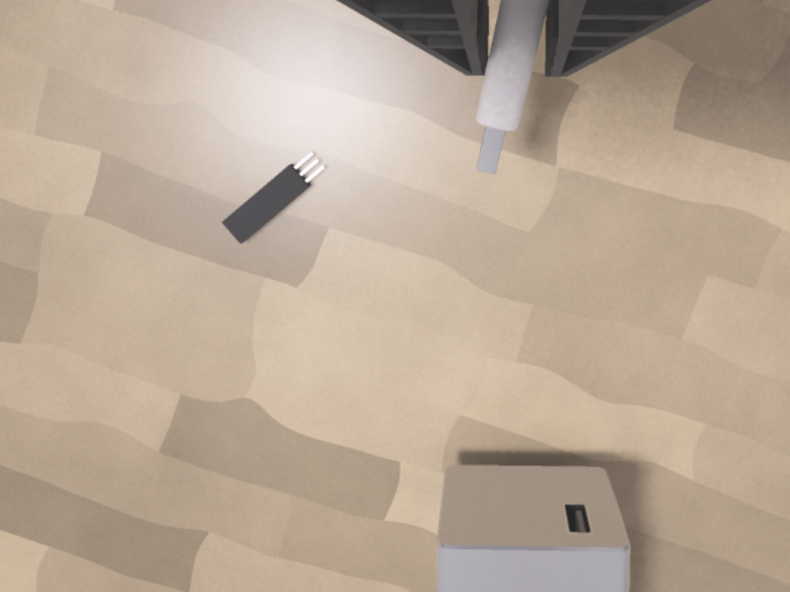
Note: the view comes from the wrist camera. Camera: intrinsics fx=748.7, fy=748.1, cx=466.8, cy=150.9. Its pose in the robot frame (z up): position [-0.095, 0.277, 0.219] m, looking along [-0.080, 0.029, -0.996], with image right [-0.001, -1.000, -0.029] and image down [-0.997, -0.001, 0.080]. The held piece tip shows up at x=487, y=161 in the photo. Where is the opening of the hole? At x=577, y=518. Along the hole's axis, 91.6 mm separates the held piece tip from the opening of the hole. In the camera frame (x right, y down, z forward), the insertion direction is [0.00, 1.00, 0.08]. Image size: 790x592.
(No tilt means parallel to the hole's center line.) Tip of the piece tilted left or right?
Left
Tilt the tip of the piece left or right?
Right
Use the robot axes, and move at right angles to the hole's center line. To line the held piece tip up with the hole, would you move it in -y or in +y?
-y
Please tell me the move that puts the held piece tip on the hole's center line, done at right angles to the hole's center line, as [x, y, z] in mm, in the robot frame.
[0.0, -22.8, -8.7]
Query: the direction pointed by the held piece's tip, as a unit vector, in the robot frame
[-0.91, 0.20, -0.37]
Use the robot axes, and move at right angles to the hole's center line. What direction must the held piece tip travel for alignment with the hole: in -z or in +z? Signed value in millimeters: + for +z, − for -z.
-8.7
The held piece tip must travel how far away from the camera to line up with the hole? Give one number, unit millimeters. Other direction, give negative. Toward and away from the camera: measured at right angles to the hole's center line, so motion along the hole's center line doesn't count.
10.2
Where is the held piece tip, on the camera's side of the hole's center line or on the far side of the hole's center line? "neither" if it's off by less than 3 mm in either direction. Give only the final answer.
camera's side
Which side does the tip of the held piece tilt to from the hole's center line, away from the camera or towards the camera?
away
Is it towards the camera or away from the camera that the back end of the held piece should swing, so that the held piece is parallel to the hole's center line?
away
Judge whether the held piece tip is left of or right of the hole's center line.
left
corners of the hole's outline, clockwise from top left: x=564, y=503, x=584, y=504, x=591, y=533, x=569, y=532
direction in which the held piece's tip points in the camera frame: [-0.19, 0.88, 0.44]
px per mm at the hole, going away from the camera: 2.2
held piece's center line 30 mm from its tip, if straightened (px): x=487, y=31
